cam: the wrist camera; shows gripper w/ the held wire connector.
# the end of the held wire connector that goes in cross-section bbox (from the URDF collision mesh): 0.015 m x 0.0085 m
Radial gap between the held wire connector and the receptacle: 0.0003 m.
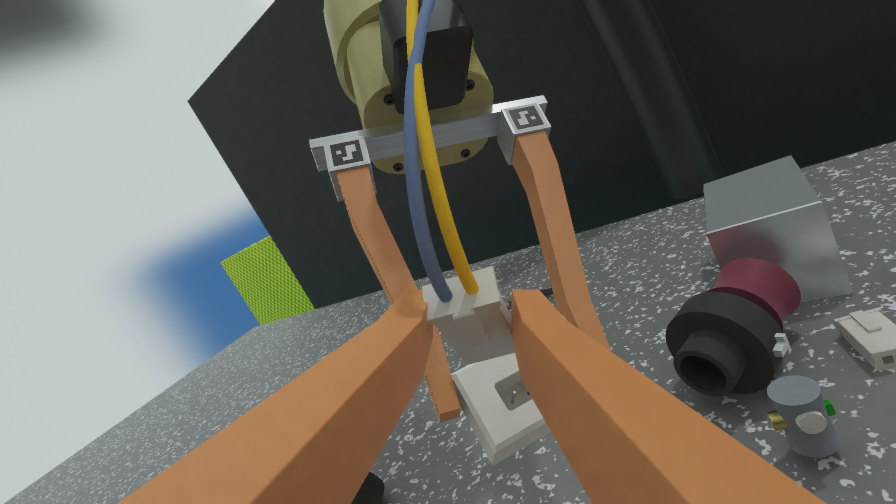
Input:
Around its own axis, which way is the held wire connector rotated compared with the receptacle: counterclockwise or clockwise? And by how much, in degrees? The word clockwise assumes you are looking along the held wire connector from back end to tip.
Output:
20.8 degrees clockwise

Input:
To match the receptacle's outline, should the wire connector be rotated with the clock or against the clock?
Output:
against

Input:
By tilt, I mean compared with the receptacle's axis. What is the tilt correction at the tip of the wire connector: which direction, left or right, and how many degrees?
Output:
Left, 15.2°

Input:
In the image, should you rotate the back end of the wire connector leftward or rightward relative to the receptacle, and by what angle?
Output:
Rightward, 15.2°

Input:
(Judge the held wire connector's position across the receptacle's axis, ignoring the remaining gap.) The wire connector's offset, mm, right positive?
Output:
-11 mm

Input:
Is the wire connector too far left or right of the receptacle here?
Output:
left

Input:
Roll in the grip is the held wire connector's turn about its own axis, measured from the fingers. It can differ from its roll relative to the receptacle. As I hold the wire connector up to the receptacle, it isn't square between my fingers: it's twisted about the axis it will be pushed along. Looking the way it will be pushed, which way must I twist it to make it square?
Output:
Clockwise

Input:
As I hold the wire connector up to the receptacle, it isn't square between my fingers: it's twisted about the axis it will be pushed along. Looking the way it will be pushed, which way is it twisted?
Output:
Counterclockwise

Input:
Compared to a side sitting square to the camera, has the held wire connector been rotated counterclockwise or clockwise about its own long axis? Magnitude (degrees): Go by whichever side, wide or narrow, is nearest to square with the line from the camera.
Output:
18.8 degrees clockwise

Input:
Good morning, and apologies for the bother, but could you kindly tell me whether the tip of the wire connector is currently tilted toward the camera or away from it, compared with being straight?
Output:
Away
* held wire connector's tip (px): (490, 343)
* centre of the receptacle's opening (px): (523, 385)
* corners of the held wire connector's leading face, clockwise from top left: (460, 336), (514, 322), (521, 351), (465, 366)
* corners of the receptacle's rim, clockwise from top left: (492, 384), (536, 360), (554, 386), (509, 412)
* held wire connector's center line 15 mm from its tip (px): (474, 318)
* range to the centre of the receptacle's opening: 14.6 cm
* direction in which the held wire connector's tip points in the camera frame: [0.31, 0.57, 0.76]
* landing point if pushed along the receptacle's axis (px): (488, 378)
